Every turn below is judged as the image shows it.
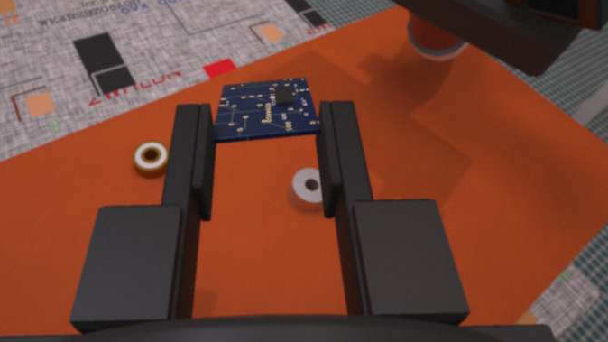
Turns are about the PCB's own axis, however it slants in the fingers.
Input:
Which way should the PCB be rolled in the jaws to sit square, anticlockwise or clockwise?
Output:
Clockwise
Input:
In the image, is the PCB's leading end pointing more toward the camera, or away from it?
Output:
Away
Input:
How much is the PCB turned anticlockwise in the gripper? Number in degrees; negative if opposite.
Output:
5
